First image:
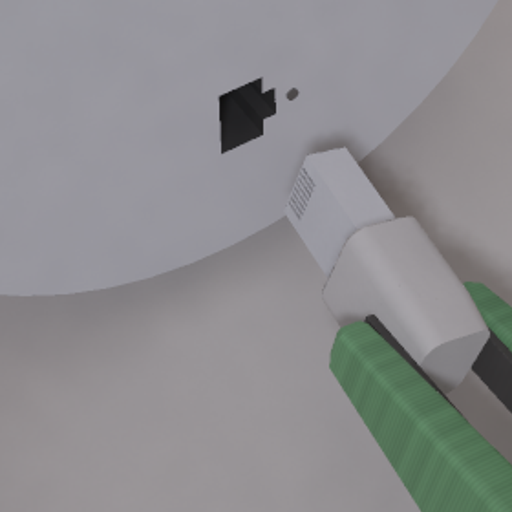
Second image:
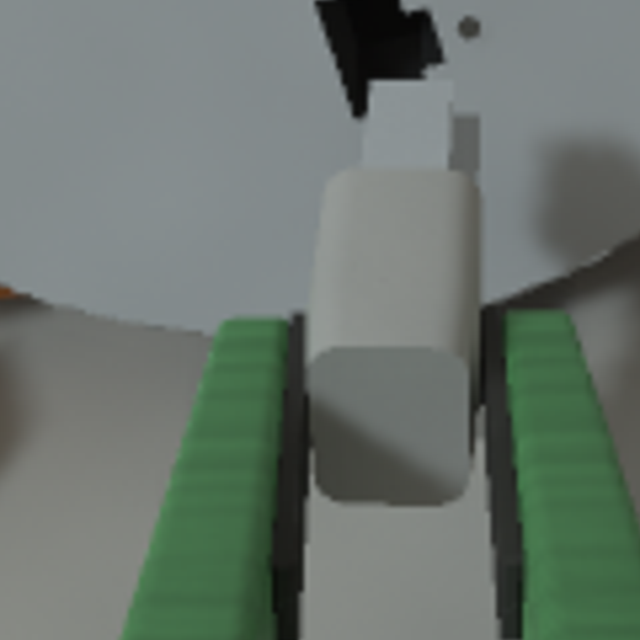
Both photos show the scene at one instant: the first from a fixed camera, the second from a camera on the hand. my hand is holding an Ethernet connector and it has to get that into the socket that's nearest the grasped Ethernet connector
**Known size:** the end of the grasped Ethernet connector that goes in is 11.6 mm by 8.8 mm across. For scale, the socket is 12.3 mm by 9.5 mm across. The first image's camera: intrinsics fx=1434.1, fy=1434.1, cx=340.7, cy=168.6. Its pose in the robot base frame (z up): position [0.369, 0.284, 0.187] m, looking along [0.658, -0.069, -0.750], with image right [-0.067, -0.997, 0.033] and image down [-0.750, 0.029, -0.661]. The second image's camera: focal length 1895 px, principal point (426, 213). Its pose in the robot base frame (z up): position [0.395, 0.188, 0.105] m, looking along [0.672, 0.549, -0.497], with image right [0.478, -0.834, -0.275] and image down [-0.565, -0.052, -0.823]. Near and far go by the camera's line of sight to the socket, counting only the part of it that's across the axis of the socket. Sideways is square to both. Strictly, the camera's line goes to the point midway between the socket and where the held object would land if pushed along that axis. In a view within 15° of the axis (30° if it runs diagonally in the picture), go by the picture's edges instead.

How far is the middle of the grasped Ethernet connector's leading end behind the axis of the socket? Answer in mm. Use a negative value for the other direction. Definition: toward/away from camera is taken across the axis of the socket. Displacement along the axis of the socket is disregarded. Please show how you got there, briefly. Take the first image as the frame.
The first image: tip at (313, 178), socket at (241, 116)
The second image: tip at (413, 138), socket at (374, 51)
Let g be the gap along the axis, d the offset away from the first image's camera, and s the offset to the right in the first image
s ≈ 2.0 mm
In the first image it looks 13.3 mm out along the axis: 0.8 g + 0.59 d = 13.3
In the second image it looks 3.5 mm across the axis (right is positive): 0.7 d + 0.71 s = 3.5
Solving: g = 14.4 mm, d = 3.0 mm
So: 3.0
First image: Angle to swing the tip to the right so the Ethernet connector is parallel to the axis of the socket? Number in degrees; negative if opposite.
-6
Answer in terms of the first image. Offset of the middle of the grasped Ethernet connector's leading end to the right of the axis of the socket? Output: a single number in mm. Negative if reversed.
2.0
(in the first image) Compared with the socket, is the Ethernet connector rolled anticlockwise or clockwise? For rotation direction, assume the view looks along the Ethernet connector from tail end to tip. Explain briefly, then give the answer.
Across its tip, its midline runs from (287, 184) to (338, 172)
Matched to the socket, that would run from (286, 189) to (340, 167)
So it's rolled about 15° clockwise
So: clockwise
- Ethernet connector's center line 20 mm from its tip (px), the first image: (385, 283)
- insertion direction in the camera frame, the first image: [-0.56, -0.63, 0.53]
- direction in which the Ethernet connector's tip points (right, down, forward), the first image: [-0.50, -0.71, 0.50]
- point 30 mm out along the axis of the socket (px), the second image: (367, 229)
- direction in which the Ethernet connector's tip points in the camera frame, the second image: [0.04, -0.59, 0.80]
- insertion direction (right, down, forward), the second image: [-0.01, -0.51, 0.86]
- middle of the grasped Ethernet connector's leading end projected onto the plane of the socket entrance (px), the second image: (412, 59)
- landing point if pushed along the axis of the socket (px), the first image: (259, 116)
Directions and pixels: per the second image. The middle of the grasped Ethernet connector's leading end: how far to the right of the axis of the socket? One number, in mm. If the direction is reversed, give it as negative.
3.4
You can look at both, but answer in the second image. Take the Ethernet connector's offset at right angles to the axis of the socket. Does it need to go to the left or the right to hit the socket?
left
